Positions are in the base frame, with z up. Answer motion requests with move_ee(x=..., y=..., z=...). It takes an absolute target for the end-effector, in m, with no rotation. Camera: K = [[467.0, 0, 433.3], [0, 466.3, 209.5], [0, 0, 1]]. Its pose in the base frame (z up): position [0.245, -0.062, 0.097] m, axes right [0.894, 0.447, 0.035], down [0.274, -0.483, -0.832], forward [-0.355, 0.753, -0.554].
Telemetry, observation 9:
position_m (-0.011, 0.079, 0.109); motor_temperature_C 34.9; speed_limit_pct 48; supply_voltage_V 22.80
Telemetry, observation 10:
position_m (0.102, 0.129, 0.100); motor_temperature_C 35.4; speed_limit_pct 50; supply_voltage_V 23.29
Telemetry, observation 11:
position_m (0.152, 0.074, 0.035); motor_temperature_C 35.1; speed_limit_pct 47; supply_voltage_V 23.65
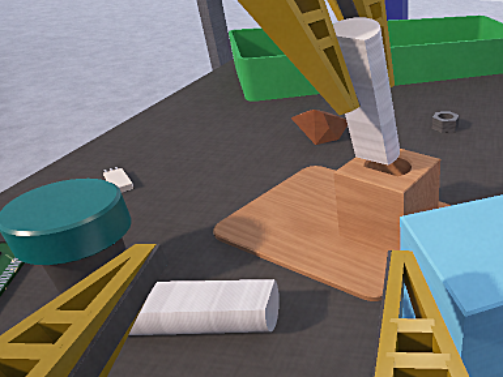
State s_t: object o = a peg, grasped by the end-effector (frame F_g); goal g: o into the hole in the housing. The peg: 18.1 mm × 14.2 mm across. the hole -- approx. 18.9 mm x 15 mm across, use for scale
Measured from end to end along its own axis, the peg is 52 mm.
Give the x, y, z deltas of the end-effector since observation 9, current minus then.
(0.163, -0.005, -0.074)
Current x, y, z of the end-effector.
(0.152, 0.074, 0.035)
